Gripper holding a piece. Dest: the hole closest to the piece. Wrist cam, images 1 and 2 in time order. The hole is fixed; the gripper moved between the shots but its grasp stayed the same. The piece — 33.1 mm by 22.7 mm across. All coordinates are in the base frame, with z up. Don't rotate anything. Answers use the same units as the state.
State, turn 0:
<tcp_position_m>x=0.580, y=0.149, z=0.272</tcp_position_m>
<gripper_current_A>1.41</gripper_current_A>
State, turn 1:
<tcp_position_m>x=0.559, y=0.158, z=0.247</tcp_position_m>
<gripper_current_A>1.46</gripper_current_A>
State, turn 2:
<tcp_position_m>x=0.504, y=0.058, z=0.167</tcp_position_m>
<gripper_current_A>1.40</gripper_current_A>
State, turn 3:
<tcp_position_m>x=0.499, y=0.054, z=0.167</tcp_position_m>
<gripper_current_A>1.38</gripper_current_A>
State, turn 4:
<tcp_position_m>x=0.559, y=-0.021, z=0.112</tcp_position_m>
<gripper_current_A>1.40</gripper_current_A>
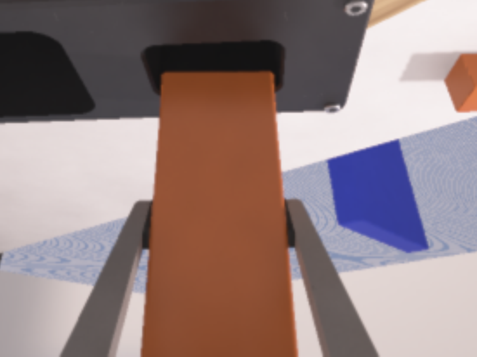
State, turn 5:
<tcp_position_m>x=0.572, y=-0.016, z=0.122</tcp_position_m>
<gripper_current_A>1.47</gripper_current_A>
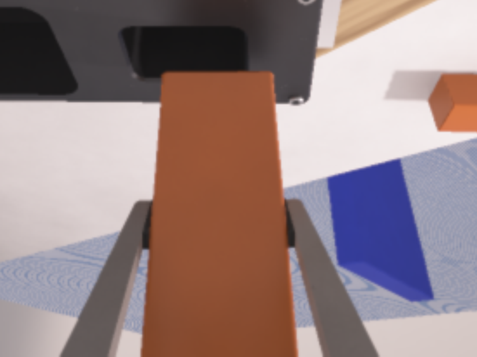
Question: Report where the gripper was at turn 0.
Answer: x=0.580, y=0.149, z=0.272
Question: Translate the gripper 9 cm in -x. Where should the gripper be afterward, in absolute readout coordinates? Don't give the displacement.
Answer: x=0.482, y=-0.016, z=0.122
